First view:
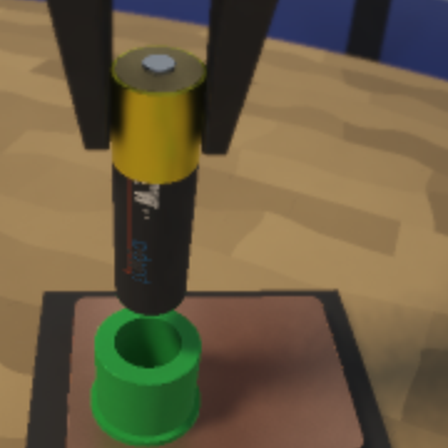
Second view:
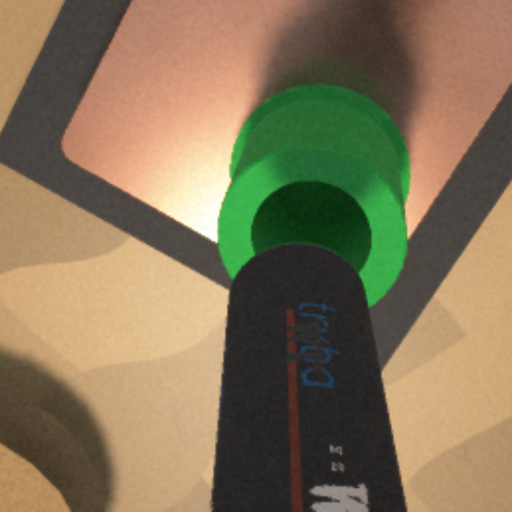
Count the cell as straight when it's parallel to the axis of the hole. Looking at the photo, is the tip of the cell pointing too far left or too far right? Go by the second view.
It's pointing too far left.
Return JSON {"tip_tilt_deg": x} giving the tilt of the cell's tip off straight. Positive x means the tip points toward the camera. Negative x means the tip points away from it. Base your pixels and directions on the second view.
{"tip_tilt_deg": 4}
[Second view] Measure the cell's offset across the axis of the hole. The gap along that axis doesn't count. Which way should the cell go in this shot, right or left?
It should go right.
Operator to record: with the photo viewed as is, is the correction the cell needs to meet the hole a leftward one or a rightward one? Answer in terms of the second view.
Rightward
